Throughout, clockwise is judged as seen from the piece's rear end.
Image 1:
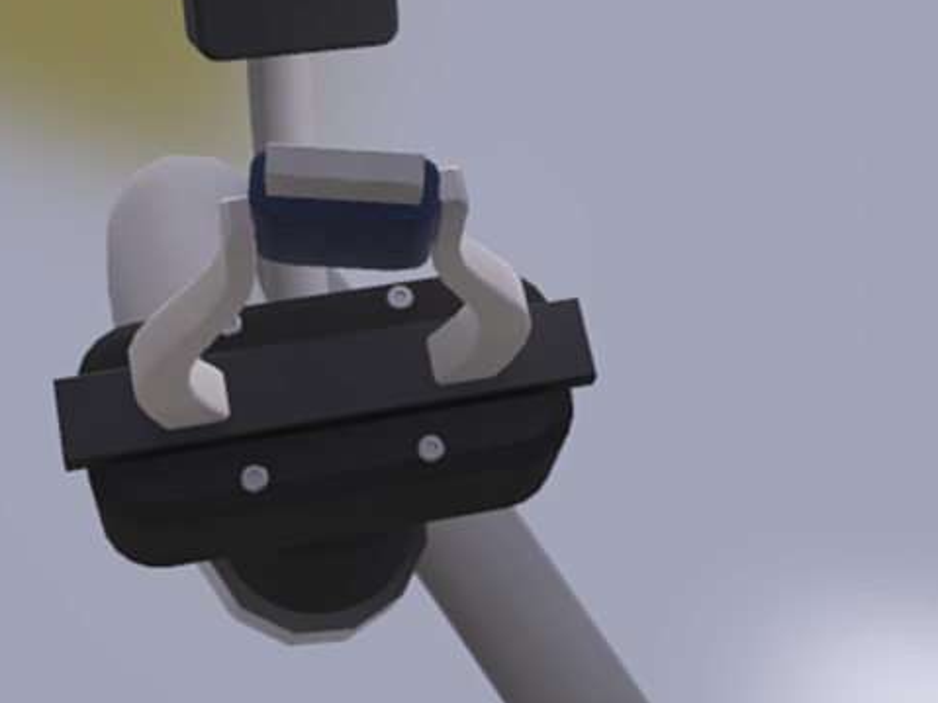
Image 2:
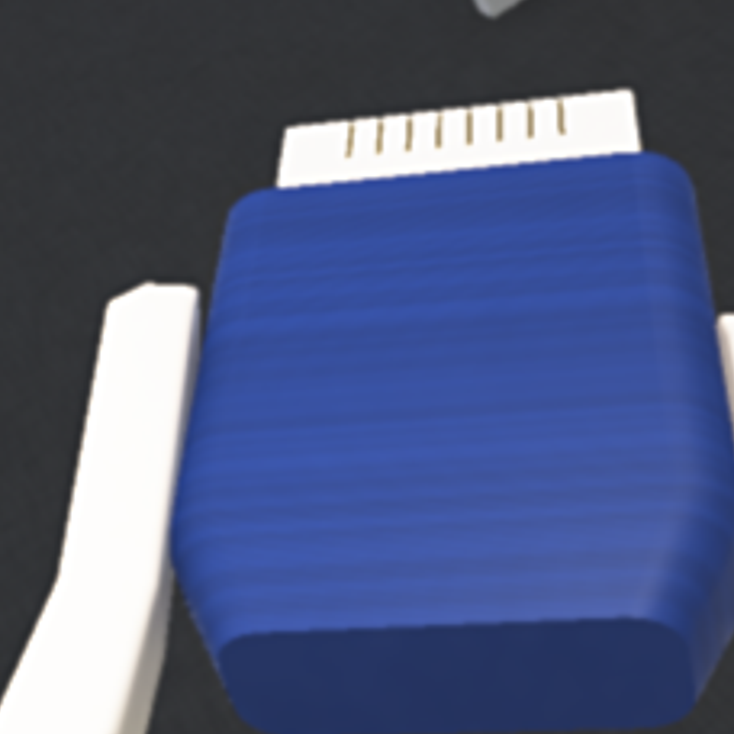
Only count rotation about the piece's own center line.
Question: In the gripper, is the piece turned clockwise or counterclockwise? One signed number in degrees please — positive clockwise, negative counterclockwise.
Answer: -13

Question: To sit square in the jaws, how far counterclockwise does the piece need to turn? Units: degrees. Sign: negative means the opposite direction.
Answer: -13

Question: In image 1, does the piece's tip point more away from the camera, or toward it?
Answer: Toward
